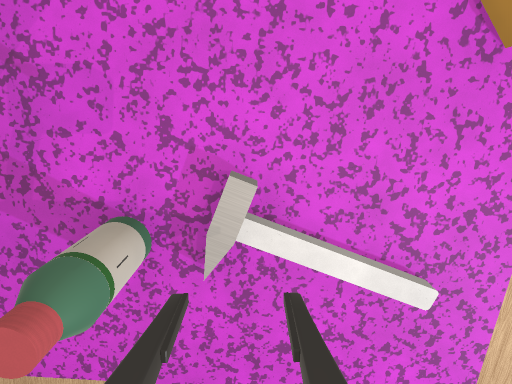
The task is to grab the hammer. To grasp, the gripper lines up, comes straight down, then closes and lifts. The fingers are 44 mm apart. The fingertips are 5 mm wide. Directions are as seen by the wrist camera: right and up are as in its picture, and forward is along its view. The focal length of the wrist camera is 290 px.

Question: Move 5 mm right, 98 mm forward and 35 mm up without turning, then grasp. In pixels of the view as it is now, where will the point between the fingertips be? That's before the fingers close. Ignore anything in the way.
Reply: (250, 209)

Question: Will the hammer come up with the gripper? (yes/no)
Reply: no

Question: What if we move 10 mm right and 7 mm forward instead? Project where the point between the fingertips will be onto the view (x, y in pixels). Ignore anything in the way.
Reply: (257, 291)

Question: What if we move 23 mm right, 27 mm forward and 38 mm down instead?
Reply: (280, 347)
